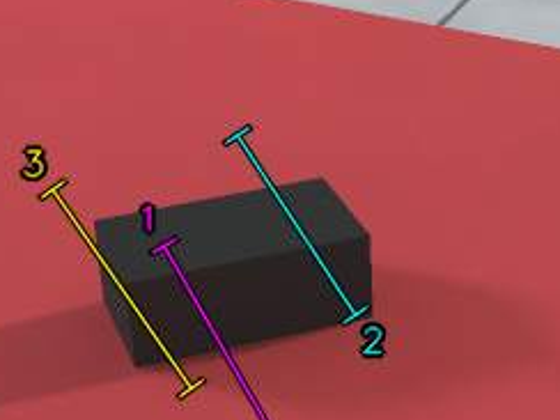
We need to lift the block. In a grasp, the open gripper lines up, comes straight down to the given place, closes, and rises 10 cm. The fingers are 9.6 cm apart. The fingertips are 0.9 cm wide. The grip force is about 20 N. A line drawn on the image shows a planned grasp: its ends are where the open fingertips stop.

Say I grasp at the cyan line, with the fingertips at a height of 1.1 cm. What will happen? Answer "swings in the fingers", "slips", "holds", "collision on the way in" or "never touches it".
holds
